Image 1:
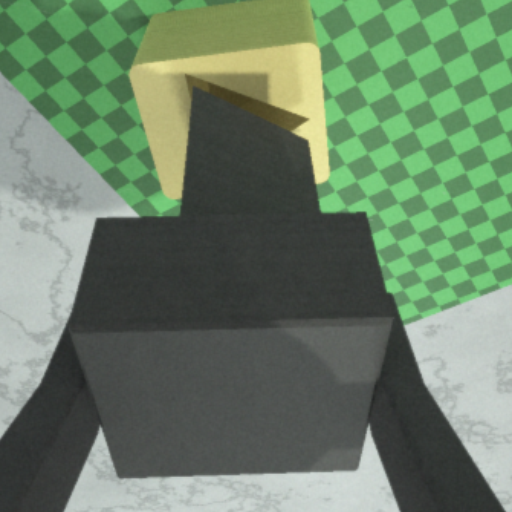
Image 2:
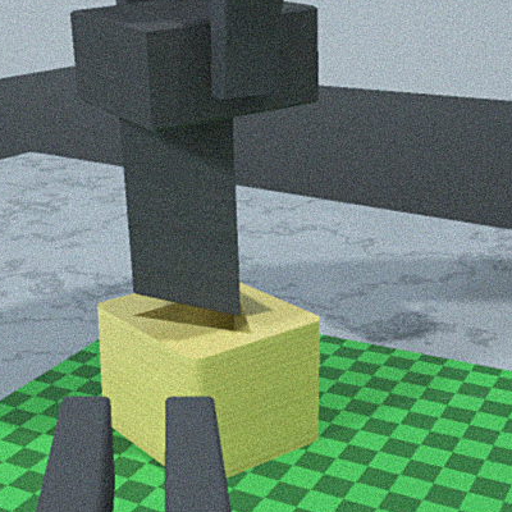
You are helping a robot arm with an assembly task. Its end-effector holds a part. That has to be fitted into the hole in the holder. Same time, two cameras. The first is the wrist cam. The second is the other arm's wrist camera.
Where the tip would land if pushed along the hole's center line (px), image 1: (235, 129)
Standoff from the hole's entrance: 7.1 mm
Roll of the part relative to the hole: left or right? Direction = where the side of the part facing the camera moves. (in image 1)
Right
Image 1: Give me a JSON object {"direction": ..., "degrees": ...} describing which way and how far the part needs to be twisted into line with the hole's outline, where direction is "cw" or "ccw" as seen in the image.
{"direction": "ccw", "degrees": 8}
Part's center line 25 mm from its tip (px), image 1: (234, 187)
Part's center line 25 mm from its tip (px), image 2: (200, 225)
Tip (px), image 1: (234, 140)
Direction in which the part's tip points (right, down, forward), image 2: [0.06, 0.94, 0.33]
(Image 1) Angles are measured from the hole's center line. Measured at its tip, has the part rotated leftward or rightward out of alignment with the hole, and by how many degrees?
Leftward, 2°
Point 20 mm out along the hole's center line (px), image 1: (233, 160)
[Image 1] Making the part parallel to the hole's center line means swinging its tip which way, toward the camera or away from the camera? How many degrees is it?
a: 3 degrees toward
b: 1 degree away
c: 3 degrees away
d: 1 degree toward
c
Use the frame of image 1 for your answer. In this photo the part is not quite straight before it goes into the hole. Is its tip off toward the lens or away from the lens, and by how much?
Toward the lens, 3°
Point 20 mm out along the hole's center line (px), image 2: (204, 257)
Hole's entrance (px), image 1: (235, 128)
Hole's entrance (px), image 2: (205, 311)
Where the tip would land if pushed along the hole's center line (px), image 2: (204, 311)
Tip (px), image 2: (204, 292)
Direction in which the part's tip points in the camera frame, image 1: [-0.03, -0.64, 0.77]
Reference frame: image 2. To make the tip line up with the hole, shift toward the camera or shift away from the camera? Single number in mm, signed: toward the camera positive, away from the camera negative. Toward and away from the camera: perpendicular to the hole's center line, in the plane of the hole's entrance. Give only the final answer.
-0.3
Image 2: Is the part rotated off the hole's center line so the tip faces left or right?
Right
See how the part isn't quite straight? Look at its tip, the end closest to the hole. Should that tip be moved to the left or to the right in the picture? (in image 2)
Left
